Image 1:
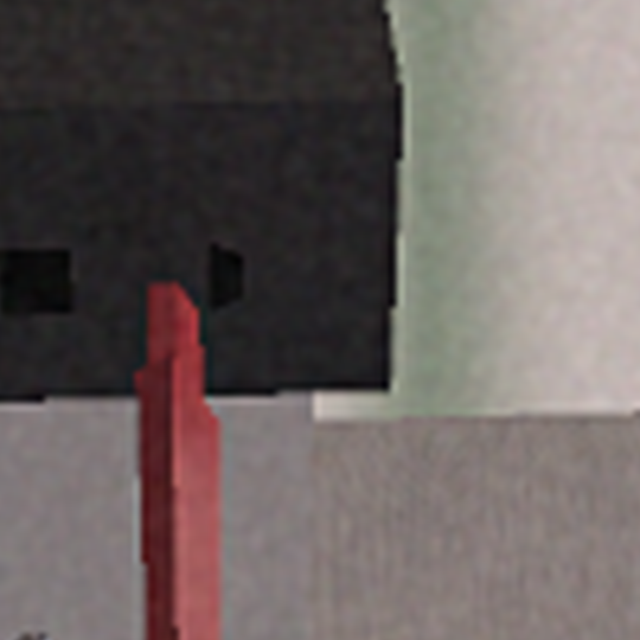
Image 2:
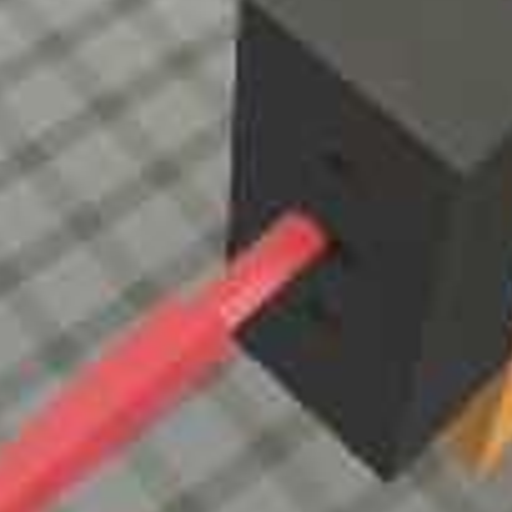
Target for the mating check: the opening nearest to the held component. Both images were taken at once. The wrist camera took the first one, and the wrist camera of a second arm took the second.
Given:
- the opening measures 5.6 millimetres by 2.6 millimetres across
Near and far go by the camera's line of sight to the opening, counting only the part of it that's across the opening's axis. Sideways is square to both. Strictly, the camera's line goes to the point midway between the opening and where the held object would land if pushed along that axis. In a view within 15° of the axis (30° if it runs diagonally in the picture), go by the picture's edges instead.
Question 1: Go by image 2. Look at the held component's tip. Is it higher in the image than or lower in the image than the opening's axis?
lower
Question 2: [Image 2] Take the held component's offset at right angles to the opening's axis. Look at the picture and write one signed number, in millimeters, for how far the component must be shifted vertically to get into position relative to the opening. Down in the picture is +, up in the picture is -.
-1 mm
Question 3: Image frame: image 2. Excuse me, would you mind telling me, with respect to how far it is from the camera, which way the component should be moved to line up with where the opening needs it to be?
Nearer the camera
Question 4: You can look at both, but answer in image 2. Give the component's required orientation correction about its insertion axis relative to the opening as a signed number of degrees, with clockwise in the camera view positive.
29.9°
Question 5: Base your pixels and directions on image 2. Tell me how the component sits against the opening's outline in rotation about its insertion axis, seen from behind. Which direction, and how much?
Counterclockwise, 29.9 degrees
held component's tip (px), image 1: (176, 305)
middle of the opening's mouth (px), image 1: (225, 277)
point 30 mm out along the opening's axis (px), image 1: (237, 517)
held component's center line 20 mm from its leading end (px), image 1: (180, 464)
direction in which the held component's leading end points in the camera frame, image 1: [-0.02, -0.68, 0.74]
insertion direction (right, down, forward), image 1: [-0.02, -0.68, 0.74]
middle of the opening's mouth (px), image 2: (350, 174)
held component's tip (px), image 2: (306, 225)
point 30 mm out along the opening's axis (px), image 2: (84, 408)
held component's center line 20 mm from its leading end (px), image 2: (132, 378)
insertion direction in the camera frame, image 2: [0.70, -0.53, 0.47]
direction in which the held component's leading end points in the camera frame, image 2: [0.70, -0.53, 0.47]
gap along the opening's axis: 5 mm
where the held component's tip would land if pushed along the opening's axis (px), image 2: (342, 192)
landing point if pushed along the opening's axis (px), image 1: (176, 272)
